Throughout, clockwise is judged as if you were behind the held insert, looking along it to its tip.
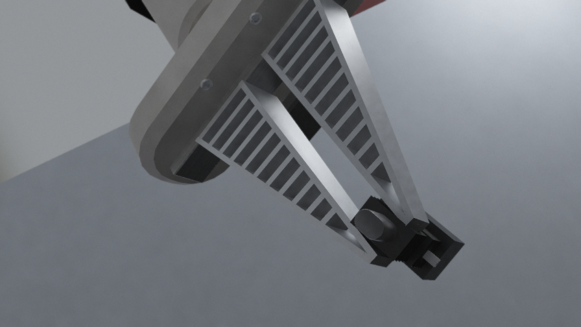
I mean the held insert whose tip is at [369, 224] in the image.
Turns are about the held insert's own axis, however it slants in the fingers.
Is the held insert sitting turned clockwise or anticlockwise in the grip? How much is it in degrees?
clockwise, 7.0 degrees
